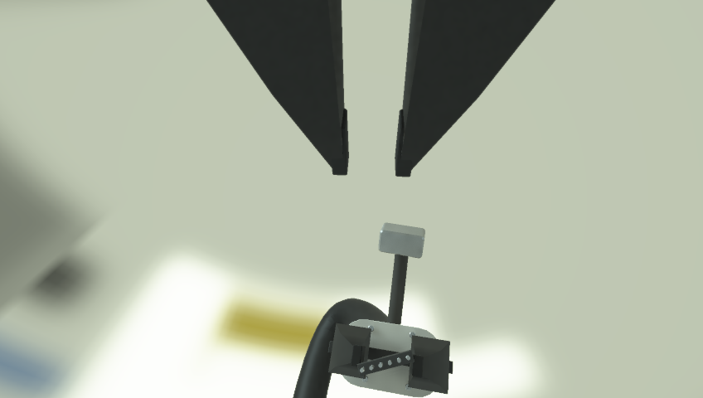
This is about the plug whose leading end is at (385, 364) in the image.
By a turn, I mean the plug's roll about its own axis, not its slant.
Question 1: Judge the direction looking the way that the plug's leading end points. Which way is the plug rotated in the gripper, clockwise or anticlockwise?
clockwise

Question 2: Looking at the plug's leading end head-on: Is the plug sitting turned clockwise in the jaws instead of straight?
no

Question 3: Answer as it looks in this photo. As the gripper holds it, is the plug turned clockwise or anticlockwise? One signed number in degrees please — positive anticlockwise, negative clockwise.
+22
